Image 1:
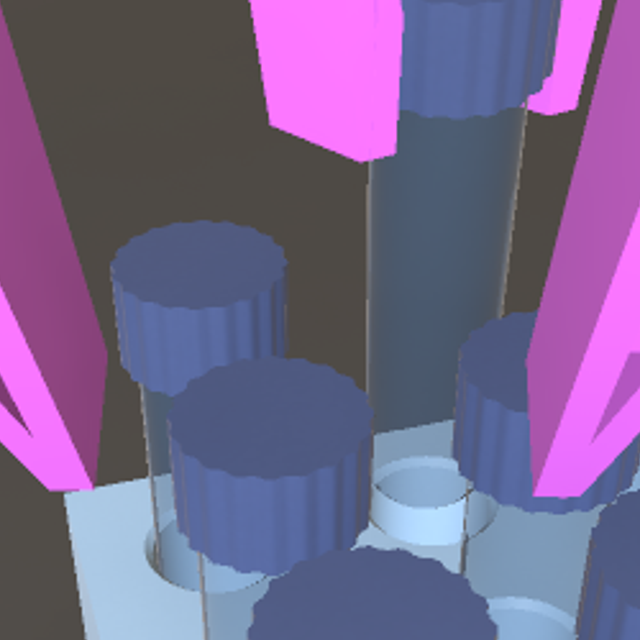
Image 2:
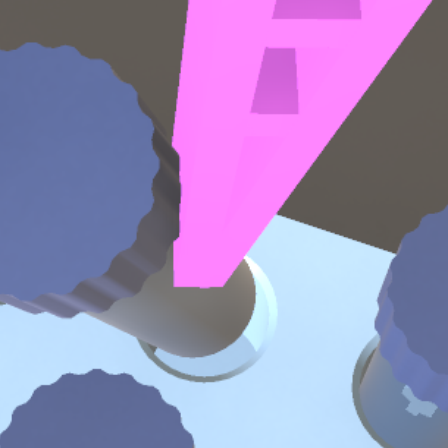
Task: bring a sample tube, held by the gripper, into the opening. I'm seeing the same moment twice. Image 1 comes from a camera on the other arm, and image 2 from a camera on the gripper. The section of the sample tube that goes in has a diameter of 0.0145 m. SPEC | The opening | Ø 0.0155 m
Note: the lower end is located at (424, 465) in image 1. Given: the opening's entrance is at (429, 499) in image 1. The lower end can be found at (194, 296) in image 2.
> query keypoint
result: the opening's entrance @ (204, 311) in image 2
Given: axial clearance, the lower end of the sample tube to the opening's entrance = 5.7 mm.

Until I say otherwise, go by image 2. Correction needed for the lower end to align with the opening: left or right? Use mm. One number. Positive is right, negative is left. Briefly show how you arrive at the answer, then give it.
Lower end at (194, 296), opening at (204, 311)
Gap along the axis ≈ 5.7 mm
Pushed straight in, it lands at (194, 310)
Its miss has a component of 9.1 px left
Scale that way ≈ 8.42 px/mm
Offset = 9.1 / 8.42 = 1.1 mm
Answer: 1.1
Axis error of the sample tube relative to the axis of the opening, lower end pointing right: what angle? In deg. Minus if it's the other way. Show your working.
Lower end at (194, 296)
50 mm back along its center line: (93, 219)
If it were straight, that would be at (186, 118)
The difference has a component of 95.4 px left
At about 12.27 px/mm, that's 95.4 / 12.27 = 7.8 mm
Its top leans asin(7.8 / 50) = 9° that way, so its lower end points right
Answer: 9
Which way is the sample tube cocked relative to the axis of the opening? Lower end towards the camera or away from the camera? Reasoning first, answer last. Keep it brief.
Lower end at (194, 296)
50 mm back along its center line: (93, 219)
If it were straight, that would be at (186, 118)
The difference has a component of 91.1 px towards the camera
At about 11.34 px/mm, that's 91.1 / 11.34 = 8.0 mm
Its top leans asin(8.0 / 50) = 9° that way, so its lower end points away from the camera
Answer: away
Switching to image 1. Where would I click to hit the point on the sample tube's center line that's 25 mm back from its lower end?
(433, 321)
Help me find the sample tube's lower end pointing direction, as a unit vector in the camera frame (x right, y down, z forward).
[0.01, 0.63, 0.78]
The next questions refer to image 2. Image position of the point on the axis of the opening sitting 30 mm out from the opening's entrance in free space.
(202, 227)
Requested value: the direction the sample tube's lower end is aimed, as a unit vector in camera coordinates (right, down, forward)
[0.24, 0.16, 0.96]
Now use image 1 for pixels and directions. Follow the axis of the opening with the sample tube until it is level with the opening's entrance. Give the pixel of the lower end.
(421, 501)
